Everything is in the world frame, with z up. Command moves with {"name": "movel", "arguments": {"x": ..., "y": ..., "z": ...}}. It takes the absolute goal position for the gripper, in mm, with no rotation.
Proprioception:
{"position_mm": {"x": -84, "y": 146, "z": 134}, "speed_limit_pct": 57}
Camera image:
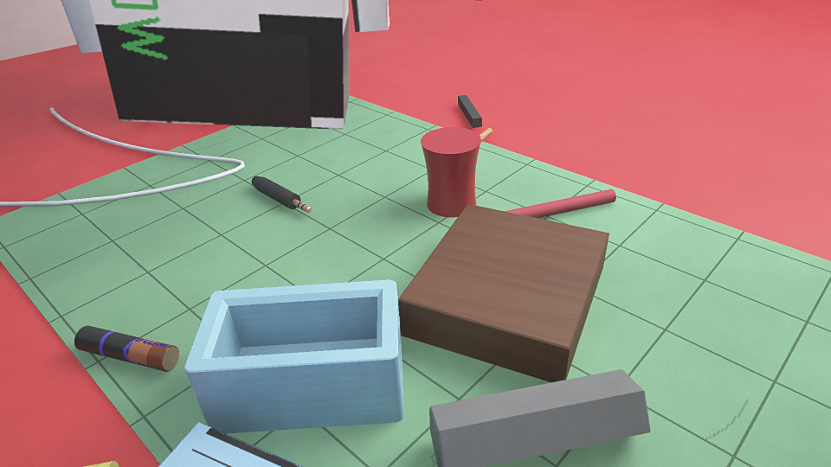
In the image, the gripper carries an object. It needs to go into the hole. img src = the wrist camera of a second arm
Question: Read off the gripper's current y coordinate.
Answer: 146

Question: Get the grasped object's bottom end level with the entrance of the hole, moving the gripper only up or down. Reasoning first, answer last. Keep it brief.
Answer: Now at {"x": -84, "y": 146, "z": 134}
Move by {"x": 0, "y": 0, "z": -82}
x: -84 + 0 = -84
y: 146 + 0 = 146
z: 134 - 82 = 52
Answer: {"name": "movel", "arguments": {"x": -84, "y": 146, "z": 52}}

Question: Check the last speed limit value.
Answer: 57%
